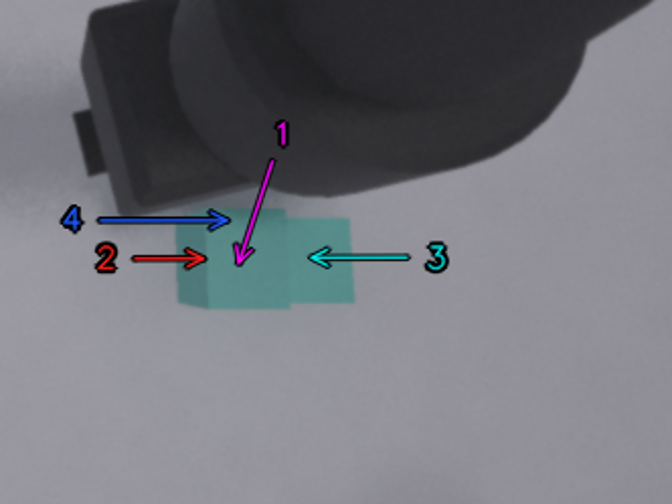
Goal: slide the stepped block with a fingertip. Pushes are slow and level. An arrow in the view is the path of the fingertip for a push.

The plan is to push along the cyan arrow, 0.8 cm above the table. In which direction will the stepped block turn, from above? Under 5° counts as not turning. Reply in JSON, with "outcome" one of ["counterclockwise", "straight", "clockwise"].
{"outcome": "straight"}
